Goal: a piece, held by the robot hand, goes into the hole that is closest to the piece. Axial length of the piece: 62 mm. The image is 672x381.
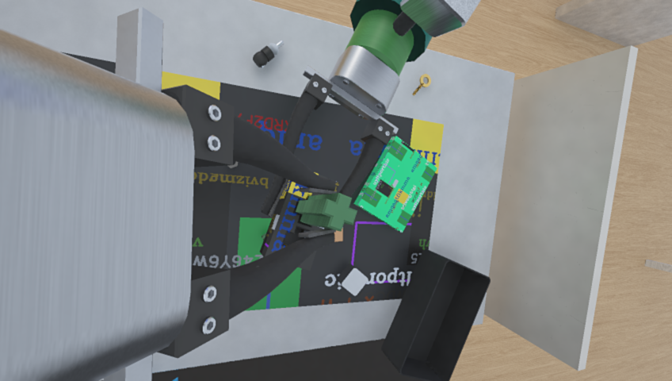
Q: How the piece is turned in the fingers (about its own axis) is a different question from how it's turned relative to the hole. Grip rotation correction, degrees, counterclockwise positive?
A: +19.0°
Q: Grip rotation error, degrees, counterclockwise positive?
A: -19.0°
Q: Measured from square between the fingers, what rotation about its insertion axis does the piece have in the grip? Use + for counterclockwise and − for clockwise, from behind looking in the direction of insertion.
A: -19.0°
